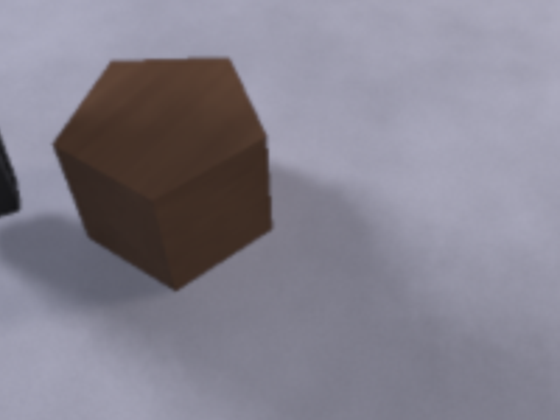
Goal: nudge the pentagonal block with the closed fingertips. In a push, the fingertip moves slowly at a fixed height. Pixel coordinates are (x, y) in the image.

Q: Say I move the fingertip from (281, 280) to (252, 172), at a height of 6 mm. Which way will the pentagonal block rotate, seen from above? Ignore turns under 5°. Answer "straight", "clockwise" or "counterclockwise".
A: counterclockwise
